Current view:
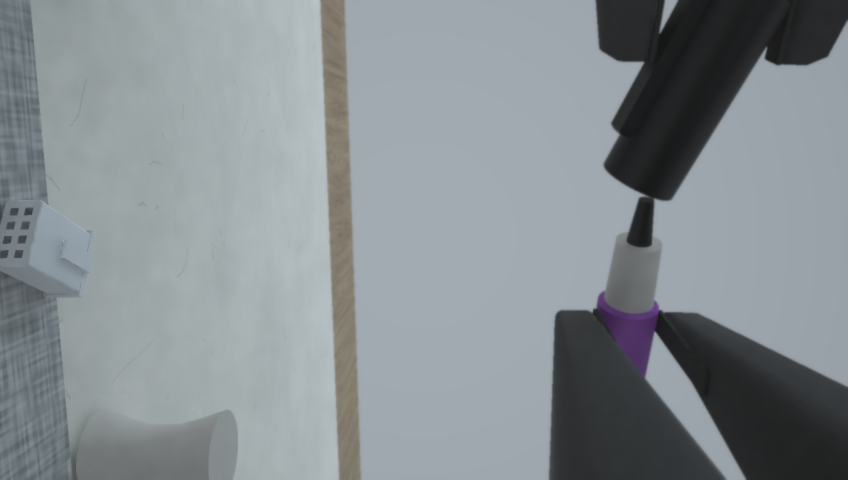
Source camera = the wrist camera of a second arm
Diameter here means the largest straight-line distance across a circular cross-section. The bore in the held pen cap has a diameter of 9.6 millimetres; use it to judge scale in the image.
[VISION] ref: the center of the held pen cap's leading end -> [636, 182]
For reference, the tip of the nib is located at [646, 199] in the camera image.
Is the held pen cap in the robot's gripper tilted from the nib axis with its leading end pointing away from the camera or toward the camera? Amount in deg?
8 degrees toward

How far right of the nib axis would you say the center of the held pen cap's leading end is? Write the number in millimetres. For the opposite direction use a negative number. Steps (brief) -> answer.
Leading end at [636, 182], nib at [646, 199]
Gap along the axis ≈ 3.3 mm
Pushed straight on, it lands at [633, 200]
Its miss has a component of 12.7 px left
Scale that way ≈ 6.13 px/mm
Offset = 12.7 / 6.13 = 2.1 mm
Final answer: -2.1

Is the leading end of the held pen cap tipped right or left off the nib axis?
left

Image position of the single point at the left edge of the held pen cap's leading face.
[602, 165]

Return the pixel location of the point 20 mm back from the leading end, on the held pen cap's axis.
[701, 71]

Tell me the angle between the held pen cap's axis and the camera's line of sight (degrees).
78

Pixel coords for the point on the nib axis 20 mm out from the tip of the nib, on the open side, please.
[667, 83]
